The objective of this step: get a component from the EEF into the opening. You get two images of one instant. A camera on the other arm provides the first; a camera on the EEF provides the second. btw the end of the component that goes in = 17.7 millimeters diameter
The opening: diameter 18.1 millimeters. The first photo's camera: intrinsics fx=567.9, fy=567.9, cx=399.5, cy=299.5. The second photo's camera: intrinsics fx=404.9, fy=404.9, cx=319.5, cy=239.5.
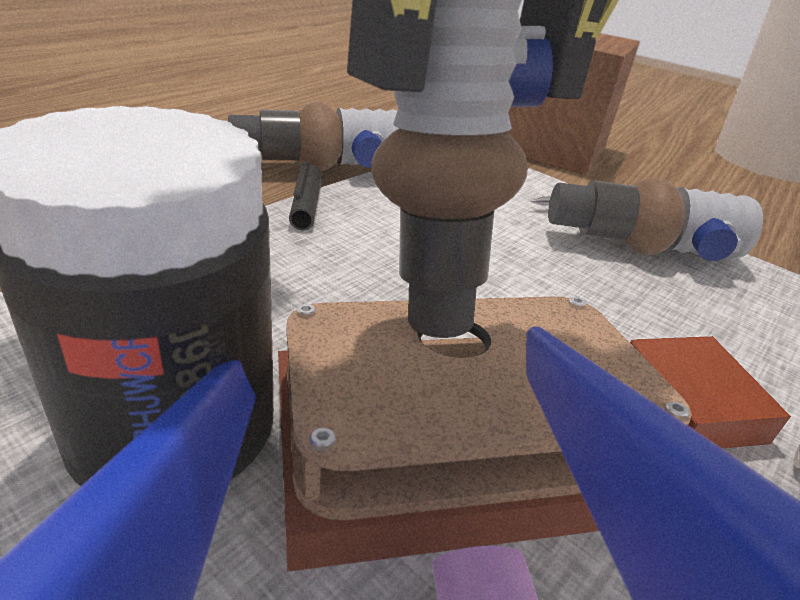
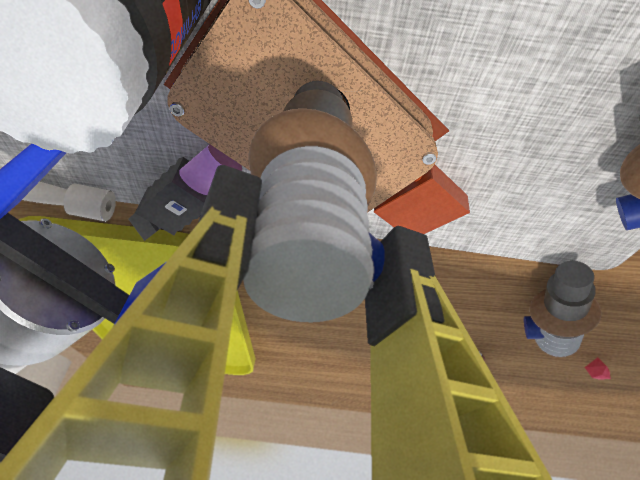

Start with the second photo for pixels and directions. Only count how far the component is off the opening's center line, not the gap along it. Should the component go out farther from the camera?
Yes

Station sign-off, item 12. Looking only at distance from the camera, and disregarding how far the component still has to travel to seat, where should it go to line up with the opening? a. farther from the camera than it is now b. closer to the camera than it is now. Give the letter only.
a

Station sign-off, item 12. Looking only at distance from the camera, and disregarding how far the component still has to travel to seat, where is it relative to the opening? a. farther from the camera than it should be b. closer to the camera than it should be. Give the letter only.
b

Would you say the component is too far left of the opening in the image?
Yes

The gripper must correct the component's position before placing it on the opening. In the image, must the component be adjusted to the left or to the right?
To the right

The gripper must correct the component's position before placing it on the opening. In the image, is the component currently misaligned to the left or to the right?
To the left

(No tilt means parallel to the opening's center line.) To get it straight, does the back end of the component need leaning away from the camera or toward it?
Away from the camera

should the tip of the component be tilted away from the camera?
no
